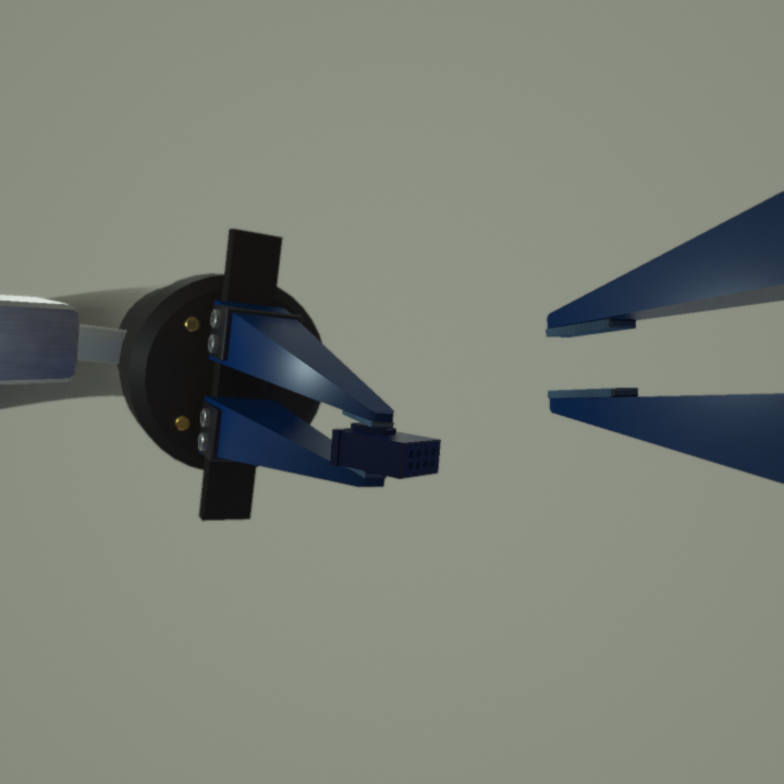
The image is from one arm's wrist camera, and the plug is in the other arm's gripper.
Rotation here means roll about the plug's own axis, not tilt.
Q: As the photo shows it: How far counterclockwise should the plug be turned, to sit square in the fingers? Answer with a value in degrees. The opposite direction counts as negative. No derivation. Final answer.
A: 0.0
